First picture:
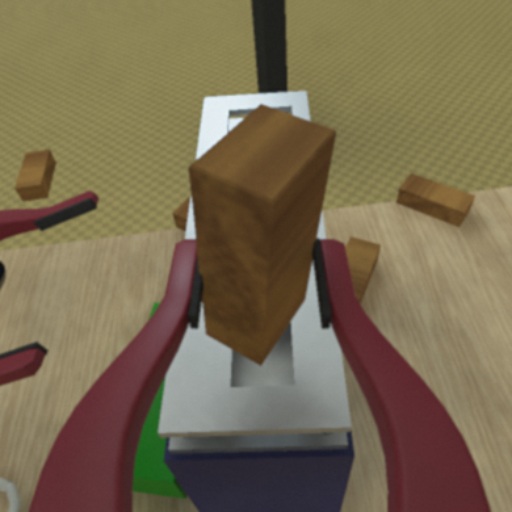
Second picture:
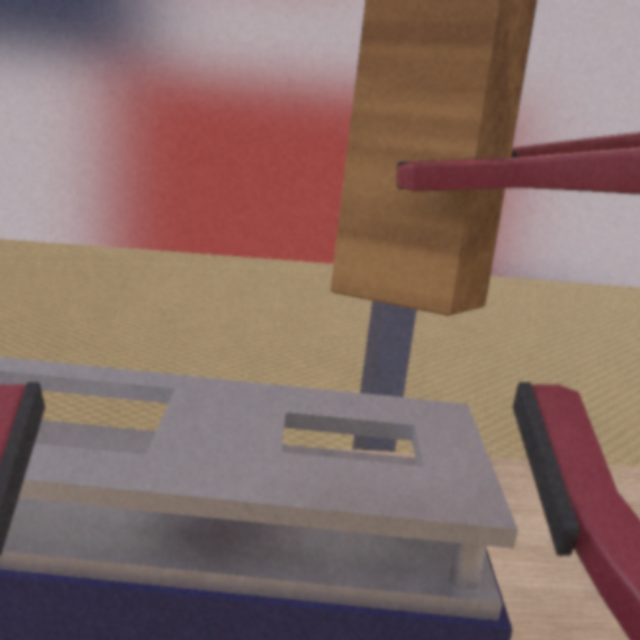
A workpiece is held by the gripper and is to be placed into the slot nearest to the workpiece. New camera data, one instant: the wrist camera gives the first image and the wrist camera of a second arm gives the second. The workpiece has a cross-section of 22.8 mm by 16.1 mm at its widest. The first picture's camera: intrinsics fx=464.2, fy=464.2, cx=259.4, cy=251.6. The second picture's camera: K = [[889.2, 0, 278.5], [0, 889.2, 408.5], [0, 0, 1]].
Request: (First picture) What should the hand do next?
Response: Tilt the workpiece's back end 6° to the left, pivoting on its bottom. Roll it 31° anticlockwise, as seen from its back end. Shift the workpiece 7 mm further from the camera. Then guide it straight in.
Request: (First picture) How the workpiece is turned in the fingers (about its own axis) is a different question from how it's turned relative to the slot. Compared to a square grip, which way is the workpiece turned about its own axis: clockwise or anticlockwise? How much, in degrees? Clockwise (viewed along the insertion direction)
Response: 31° clockwise
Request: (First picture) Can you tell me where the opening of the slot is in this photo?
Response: x=262, y=347
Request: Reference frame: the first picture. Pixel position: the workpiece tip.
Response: x=257, y=317
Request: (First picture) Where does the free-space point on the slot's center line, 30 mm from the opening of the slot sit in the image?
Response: x=254, y=290
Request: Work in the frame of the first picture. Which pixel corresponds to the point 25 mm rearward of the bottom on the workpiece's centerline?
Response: x=260, y=254
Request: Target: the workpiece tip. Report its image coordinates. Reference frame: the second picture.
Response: x=407, y=300
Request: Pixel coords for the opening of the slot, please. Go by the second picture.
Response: x=351, y=437
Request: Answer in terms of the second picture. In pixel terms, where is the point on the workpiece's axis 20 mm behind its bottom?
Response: x=424, y=184
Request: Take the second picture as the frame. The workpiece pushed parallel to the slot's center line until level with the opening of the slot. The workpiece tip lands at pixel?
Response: x=387, y=440
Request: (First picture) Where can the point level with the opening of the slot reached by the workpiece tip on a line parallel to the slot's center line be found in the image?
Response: x=263, y=367
